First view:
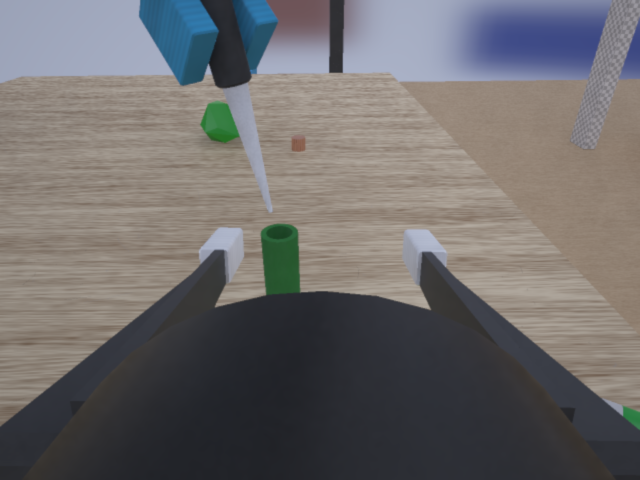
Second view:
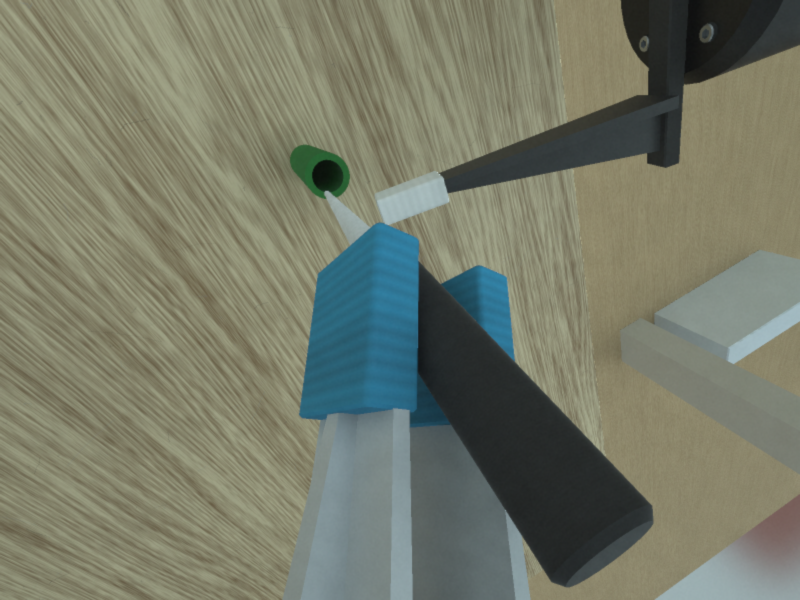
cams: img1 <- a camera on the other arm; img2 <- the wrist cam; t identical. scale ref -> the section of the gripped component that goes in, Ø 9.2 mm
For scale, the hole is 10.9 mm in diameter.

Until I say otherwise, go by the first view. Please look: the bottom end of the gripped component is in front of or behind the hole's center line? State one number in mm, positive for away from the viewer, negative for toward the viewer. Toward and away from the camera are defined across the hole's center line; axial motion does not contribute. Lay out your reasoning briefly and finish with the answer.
Leading end at (270, 211), hole at (279, 232)
Gap along the axis ≈ 8.0 mm
Pushed straight in, it lands at (271, 228)
Its miss has a component of 4.6 px away from the viewer
Scale that way ≈ 1.18 px/mm
Offset = 4.6 / 1.18 = 3.9 mm
So: 3.9
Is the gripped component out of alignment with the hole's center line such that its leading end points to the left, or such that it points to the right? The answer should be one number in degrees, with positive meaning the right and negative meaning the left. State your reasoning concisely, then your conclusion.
Leading end at (270, 211)
50 mm back along its center line: (235, 88)
If it were straight, that would be at (261, 85)
The difference has a component of 26.1 px to the left
At about 2.86 px/mm, that's 26.1 / 2.86 = 9.1 mm
Its tail end leans asin(9.1 / 50) = 10° that way, so its leading end points to the right
So: 10
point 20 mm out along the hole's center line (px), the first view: (276, 188)
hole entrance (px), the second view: (327, 176)
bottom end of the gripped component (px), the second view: (327, 193)
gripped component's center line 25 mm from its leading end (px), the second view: (349, 222)
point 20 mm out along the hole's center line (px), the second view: (339, 184)
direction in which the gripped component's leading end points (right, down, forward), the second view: [-0.40, -0.54, 0.74]
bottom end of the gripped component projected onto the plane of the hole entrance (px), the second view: (323, 190)
